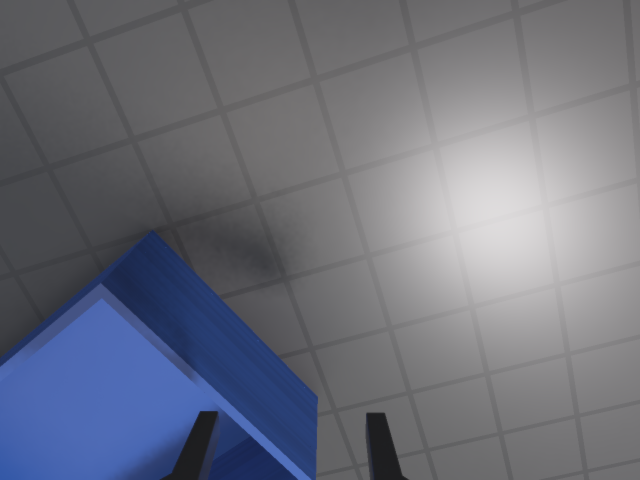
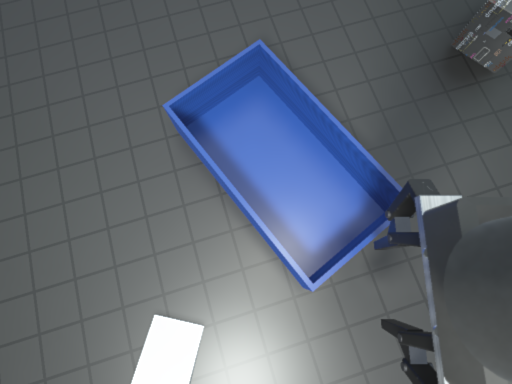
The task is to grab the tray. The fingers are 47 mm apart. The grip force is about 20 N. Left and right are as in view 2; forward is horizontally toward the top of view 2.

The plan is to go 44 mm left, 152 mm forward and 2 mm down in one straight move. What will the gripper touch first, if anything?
Nothing
